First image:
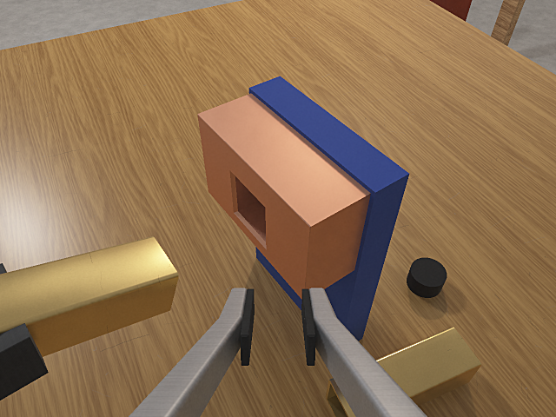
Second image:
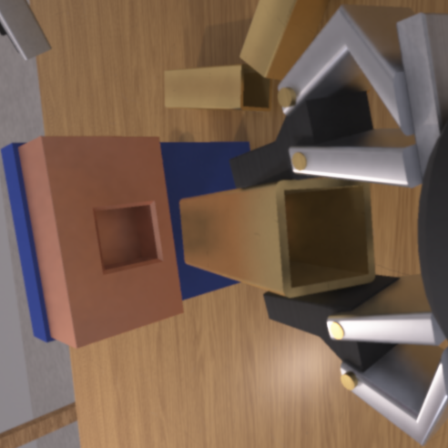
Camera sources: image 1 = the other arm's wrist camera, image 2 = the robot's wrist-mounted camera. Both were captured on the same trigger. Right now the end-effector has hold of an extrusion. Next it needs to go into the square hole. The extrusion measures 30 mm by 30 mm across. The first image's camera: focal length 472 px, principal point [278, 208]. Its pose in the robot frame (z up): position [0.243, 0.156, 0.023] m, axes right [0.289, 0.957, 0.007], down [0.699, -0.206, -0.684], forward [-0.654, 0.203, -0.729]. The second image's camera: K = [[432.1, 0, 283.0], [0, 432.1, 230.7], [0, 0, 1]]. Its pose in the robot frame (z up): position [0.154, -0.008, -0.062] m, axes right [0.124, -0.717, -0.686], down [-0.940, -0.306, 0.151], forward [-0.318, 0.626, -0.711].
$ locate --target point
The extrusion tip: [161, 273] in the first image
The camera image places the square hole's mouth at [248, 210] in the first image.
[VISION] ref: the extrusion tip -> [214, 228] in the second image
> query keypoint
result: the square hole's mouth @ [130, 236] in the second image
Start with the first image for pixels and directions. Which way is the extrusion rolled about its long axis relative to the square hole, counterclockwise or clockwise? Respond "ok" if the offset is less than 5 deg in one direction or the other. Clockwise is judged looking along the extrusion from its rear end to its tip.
ok
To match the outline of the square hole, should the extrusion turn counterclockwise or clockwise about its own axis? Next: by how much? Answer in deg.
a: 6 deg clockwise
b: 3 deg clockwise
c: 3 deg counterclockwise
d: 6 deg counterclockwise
c
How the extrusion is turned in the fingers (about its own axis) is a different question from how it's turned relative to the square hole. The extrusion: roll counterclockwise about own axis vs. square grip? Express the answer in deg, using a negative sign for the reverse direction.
-11
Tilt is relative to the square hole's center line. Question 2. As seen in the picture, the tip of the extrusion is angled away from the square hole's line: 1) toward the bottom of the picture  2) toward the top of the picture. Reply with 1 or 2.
1
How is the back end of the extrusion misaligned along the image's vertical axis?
Tilted up
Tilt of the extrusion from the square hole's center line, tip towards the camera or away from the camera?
away
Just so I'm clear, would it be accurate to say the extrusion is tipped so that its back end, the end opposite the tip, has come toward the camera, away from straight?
Yes
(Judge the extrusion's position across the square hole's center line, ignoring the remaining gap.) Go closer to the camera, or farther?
Closer.
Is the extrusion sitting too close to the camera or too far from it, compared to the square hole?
Too far
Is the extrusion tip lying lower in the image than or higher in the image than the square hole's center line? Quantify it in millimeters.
9.0 mm lower
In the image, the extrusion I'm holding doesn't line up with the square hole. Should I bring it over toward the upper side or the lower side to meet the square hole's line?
upper
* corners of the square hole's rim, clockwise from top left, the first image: [231, 174], [263, 207], [264, 245], [235, 212]
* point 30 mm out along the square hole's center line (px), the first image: [200, 234]
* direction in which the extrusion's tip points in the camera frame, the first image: [0.76, -0.19, 0.62]
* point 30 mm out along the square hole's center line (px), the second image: [159, 235]
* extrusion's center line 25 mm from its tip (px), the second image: [233, 229]
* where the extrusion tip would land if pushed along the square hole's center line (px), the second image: [152, 230]
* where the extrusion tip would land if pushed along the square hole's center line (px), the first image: [249, 227]
